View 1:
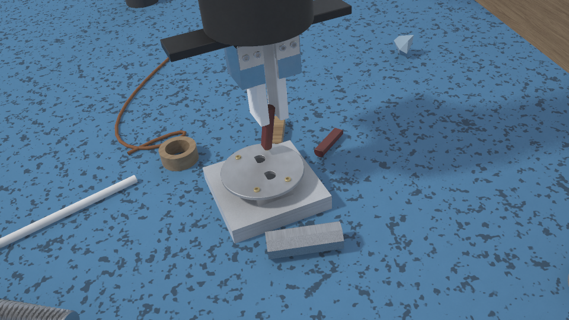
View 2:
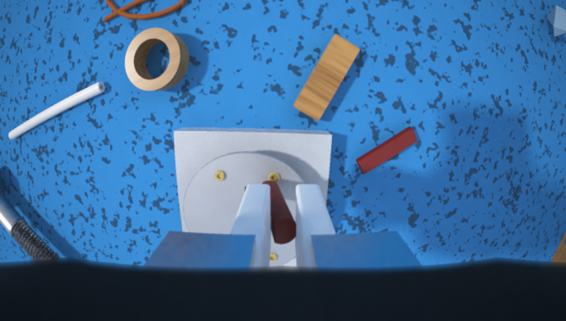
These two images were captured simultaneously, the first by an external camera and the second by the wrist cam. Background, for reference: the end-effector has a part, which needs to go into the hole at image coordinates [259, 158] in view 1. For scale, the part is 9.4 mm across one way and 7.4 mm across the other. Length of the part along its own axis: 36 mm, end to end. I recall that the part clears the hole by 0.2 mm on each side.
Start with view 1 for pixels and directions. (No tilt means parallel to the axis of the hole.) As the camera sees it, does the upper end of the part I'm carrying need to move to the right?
No
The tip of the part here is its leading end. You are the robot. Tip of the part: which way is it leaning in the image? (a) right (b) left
b
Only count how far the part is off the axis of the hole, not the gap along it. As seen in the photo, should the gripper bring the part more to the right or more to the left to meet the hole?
It should bring it more to the left.
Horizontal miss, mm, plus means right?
6 mm
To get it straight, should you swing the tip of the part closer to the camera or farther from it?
farther
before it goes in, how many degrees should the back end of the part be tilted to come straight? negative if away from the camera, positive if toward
+3°
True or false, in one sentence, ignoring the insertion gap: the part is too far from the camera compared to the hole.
True, it is too far from the camera.
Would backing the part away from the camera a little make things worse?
Yes
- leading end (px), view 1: (265, 147)
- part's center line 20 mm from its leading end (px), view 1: (267, 125)
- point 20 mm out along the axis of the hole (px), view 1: (256, 138)
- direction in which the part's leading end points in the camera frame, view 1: [-0.08, 0.82, 0.57]
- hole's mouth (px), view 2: (251, 195)
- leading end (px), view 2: (268, 190)
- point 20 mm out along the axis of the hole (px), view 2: (245, 215)
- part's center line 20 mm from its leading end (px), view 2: (275, 210)
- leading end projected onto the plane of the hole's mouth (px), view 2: (269, 186)
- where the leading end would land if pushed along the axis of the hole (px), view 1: (266, 152)
